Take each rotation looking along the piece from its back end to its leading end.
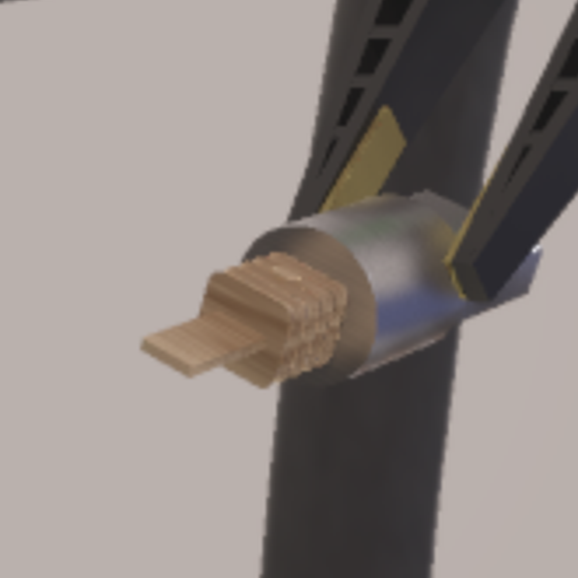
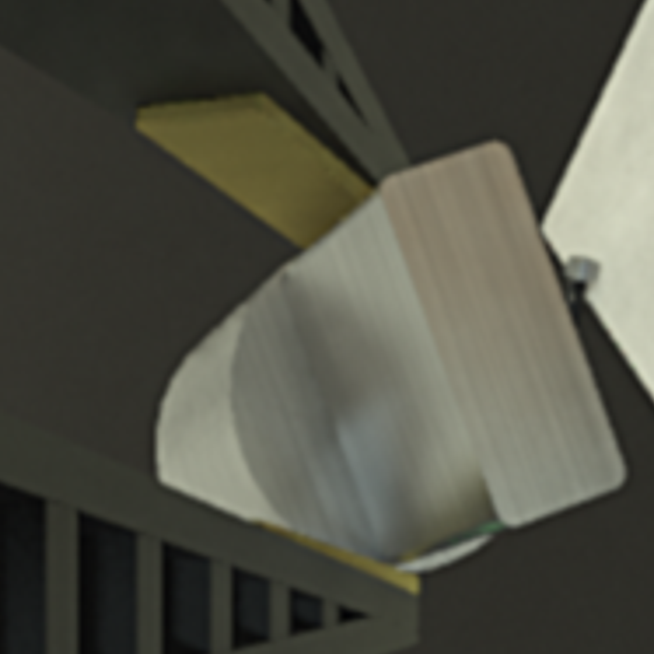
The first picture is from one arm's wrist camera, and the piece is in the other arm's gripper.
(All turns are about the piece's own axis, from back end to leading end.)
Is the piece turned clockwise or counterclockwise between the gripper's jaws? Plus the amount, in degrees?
counterclockwise, 22 degrees
